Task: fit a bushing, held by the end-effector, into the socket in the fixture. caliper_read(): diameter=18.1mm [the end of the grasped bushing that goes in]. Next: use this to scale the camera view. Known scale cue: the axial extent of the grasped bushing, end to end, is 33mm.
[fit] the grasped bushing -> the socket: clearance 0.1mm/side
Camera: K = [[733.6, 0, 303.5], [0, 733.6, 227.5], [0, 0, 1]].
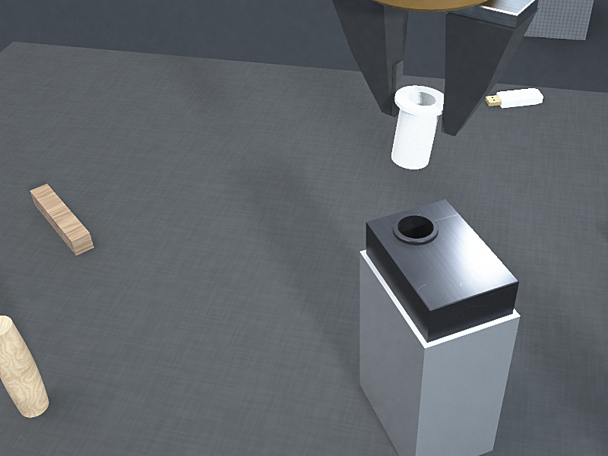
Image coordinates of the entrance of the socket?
[415, 226]

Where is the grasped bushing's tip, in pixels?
[409, 158]

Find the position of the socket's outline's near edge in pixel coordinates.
[414, 238]

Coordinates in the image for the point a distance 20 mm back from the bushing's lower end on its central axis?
[417, 122]

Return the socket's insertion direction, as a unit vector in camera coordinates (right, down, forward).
[0.05, 0.77, 0.64]

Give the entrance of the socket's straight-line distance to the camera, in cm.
37.9 cm

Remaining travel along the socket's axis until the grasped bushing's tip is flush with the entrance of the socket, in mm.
38.8 mm

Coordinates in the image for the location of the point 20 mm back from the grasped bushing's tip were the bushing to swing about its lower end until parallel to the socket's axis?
[411, 122]

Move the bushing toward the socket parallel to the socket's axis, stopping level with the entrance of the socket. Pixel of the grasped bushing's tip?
[406, 220]

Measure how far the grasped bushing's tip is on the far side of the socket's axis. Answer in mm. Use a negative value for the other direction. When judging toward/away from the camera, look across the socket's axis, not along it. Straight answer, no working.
+4.6

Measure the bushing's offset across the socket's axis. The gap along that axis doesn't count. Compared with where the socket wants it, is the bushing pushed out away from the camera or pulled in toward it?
Pushed out

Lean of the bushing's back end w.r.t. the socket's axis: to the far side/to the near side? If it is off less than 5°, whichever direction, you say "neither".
neither

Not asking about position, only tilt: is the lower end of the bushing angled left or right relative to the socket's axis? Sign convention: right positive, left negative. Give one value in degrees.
-7

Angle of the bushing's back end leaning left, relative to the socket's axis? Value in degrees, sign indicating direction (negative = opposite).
-7
